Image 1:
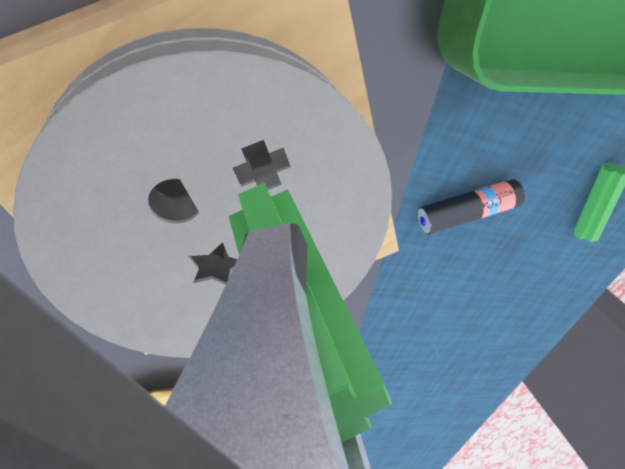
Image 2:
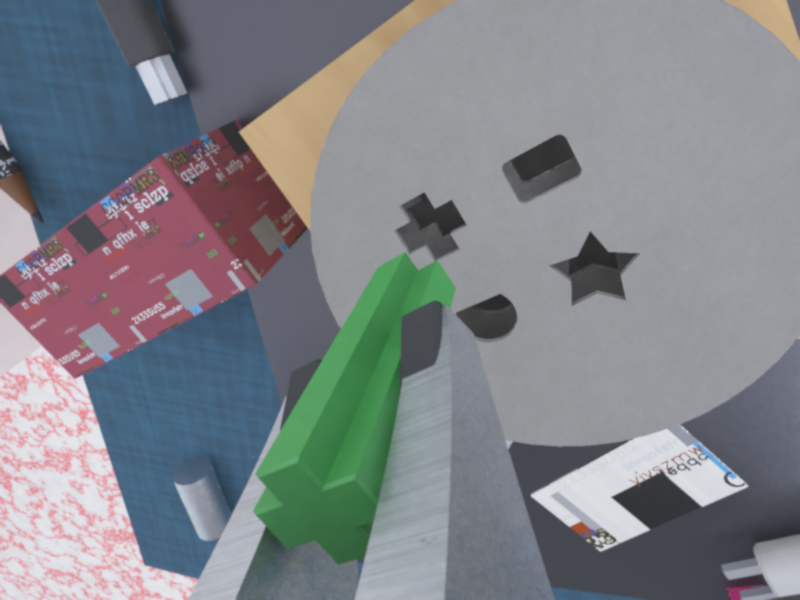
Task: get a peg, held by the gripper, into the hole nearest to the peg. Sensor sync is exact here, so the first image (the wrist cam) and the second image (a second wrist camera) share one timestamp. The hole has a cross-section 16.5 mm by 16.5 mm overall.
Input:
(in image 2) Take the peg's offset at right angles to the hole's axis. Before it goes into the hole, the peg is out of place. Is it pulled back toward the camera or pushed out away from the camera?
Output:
Pushed out
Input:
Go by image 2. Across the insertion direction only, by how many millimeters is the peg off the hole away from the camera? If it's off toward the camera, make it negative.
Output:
+3 mm
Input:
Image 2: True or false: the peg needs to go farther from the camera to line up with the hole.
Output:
False
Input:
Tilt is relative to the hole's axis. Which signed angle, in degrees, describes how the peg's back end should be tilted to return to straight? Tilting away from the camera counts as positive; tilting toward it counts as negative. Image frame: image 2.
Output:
+2°
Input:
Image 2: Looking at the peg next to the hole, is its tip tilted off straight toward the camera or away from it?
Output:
Its tip is tilted off away from the camera.
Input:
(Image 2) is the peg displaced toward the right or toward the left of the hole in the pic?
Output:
toward the right
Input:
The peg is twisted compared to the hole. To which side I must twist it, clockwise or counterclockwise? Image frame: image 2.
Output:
Clockwise
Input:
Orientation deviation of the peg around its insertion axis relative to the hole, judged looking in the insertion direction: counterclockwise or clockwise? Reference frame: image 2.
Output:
counterclockwise
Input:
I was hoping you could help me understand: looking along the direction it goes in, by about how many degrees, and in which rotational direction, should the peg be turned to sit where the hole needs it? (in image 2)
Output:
2° clockwise
